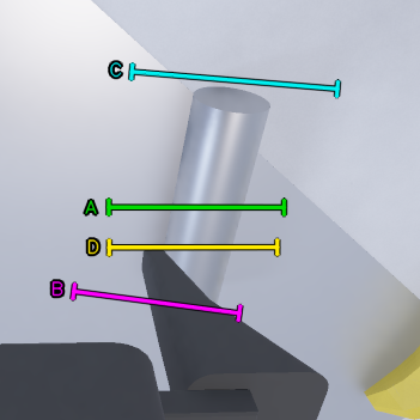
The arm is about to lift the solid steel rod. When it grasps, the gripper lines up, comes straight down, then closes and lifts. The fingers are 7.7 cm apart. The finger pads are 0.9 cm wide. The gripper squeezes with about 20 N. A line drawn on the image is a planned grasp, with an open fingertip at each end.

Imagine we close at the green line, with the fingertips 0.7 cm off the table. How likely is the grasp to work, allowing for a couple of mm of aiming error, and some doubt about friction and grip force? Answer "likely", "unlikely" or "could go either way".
likely
